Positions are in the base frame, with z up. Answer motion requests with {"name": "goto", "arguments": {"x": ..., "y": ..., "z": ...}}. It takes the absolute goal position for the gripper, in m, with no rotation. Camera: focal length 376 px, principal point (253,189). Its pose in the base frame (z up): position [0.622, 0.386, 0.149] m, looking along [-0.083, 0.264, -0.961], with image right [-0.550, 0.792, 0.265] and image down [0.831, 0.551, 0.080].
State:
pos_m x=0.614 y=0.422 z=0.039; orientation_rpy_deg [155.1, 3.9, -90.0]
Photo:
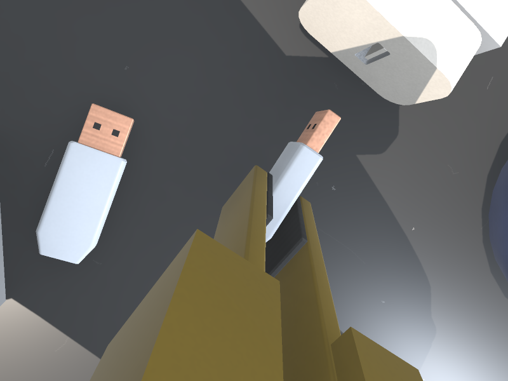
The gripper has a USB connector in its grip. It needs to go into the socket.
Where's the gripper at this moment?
x=0.614 y=0.422 z=0.039
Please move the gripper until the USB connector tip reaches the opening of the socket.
{"name": "goto", "arguments": {"x": 0.593, "y": 0.422, "z": 0.043}}
